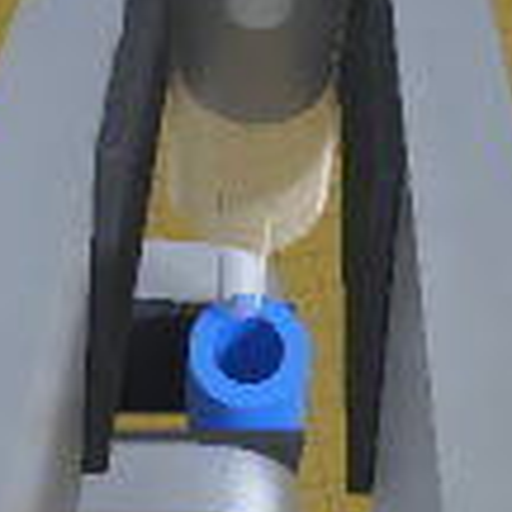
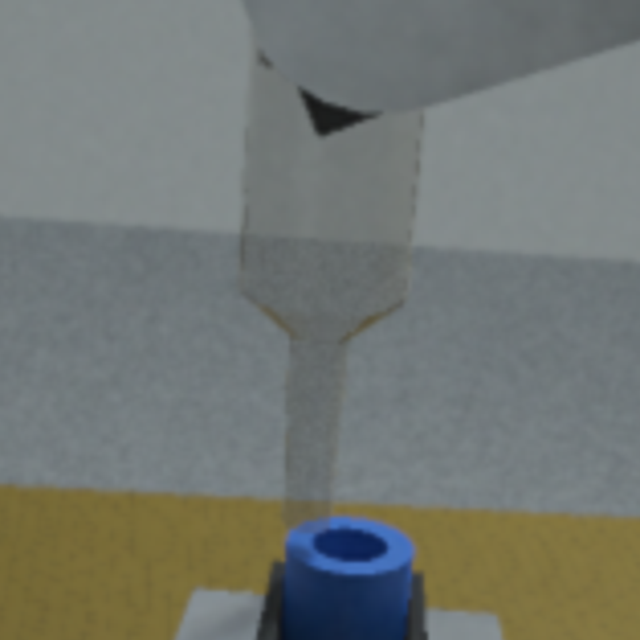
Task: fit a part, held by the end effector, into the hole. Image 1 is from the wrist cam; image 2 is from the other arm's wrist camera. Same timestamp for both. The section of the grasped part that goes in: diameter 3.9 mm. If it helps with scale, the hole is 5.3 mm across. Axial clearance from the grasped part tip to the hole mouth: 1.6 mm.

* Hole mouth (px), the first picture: x=248, y=349
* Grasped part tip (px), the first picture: x=239, y=299
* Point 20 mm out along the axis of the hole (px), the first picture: x=259, y=204
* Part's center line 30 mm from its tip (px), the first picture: x=255, y=63
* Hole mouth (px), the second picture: x=349, y=544
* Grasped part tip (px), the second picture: x=306, y=523
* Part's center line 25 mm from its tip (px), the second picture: x=332, y=157
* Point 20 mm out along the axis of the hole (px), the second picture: x=372, y=261
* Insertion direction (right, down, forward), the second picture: [-0.06, 0.94, 0.34]
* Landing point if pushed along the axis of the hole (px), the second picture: x=305, y=544
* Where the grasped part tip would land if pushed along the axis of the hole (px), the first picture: x=238, y=310

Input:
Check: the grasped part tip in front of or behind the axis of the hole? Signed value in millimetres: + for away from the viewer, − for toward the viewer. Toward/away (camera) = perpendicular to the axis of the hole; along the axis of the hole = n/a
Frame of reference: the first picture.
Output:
3

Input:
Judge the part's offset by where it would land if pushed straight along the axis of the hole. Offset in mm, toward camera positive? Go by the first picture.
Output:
-3 mm

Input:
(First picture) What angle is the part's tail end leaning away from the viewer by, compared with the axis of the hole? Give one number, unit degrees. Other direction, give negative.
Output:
0.0

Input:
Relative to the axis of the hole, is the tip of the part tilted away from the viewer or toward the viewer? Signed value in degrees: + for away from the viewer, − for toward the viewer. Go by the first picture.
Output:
0.0
